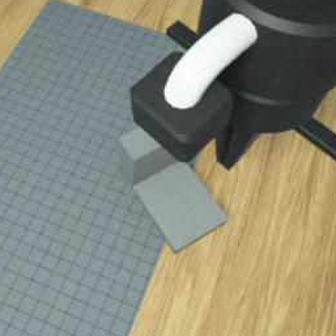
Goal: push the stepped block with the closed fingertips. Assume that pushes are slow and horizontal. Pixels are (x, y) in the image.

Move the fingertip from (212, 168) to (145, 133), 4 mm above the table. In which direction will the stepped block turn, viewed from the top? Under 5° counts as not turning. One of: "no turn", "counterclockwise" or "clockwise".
counterclockwise
